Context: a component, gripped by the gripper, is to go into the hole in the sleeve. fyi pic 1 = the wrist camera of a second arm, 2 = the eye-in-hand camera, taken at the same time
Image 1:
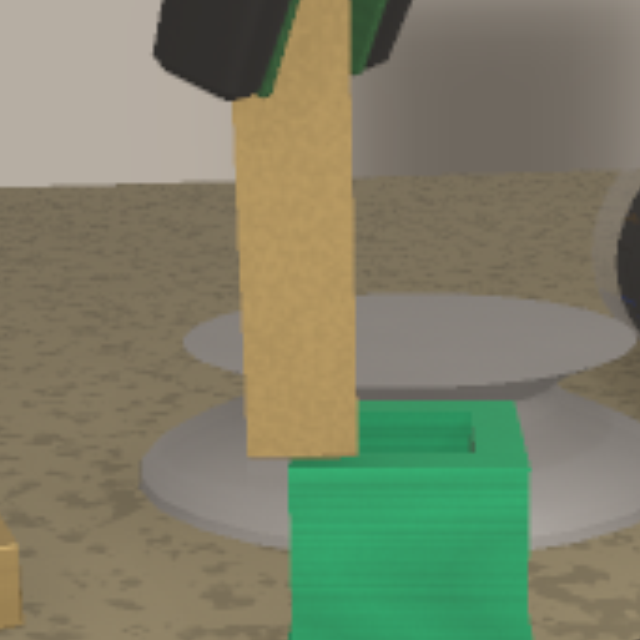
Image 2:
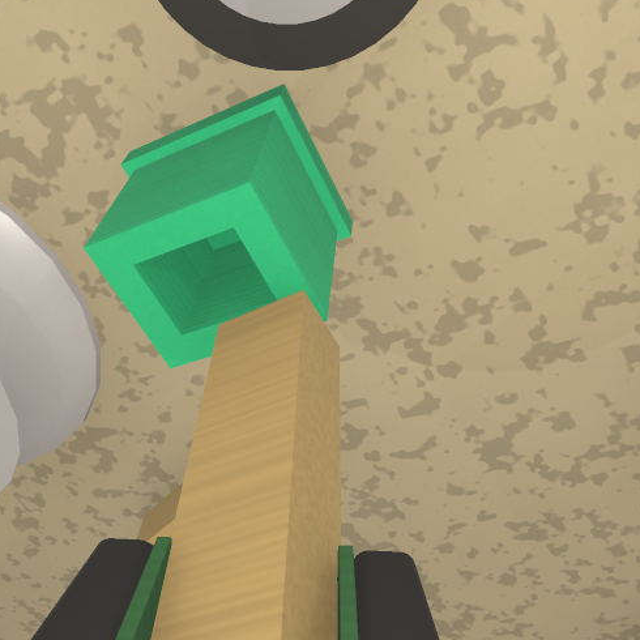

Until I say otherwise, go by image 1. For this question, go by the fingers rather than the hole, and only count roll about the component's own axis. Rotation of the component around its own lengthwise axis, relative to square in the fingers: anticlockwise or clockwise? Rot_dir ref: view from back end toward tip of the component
anticlockwise

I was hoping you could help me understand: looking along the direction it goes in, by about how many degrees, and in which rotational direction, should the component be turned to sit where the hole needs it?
2.5° clockwise

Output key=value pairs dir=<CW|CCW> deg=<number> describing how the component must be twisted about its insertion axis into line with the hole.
dir=CW deg=2.5

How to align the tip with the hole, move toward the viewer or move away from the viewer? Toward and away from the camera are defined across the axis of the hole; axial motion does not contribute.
away

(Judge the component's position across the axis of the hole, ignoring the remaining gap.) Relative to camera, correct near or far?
Far

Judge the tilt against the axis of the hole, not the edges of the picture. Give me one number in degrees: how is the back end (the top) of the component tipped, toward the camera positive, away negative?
+3.8°
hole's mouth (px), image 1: [409, 432]
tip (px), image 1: [304, 436]
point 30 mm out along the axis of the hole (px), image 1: [408, 181]
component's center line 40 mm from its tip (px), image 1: [293, 87]
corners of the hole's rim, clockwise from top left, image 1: [349, 412], [470, 412], [475, 453], [342, 453]
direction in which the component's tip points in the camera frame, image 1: [0.03, 0.94, 0.34]
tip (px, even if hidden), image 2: [279, 333]
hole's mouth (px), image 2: [206, 284]
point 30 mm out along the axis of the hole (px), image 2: [154, 425]
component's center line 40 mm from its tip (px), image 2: [256, 553]
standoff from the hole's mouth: 1.5 mm
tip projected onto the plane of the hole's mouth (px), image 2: [280, 327]
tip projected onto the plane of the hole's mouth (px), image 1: [304, 448]
